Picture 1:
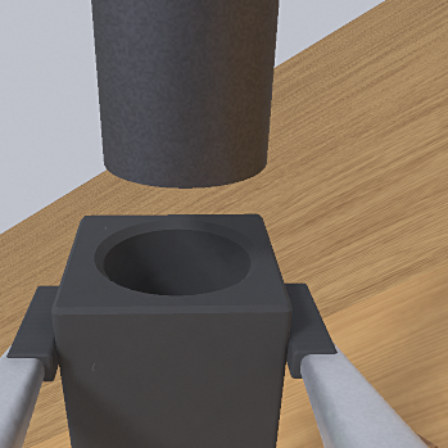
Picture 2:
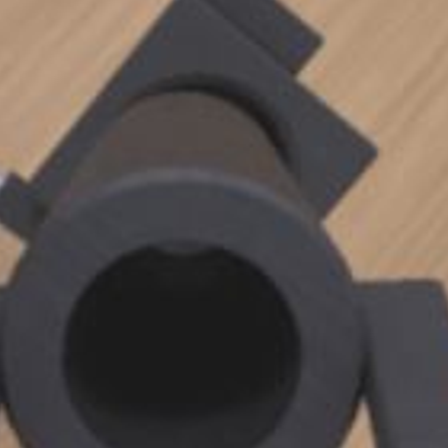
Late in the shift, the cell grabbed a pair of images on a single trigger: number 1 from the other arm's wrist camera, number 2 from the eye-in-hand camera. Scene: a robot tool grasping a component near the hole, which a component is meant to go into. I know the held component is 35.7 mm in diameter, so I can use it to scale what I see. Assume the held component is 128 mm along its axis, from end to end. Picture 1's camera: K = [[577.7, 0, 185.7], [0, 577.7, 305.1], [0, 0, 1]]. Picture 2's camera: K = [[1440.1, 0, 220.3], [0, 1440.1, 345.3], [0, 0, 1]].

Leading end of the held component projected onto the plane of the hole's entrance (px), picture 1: x=185, y=257
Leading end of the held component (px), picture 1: x=185, y=159
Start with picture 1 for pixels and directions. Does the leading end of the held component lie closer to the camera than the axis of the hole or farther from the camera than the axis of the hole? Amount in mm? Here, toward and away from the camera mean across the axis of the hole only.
Closer, 2.3 mm
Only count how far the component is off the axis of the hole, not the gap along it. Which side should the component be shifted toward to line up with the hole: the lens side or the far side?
the far side
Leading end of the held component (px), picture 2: x=183, y=192
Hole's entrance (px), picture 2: x=199, y=177
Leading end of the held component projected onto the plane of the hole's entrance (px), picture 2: x=183, y=177
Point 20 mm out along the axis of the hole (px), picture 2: x=200, y=189
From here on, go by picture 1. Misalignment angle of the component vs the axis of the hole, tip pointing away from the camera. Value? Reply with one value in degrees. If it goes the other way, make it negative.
0
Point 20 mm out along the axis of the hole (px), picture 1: x=176, y=174
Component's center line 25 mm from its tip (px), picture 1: x=185, y=34
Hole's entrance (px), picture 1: x=177, y=253
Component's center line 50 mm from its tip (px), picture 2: x=183, y=234
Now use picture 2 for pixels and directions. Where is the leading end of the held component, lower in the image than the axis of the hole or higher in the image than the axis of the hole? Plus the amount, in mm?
0.0 mm
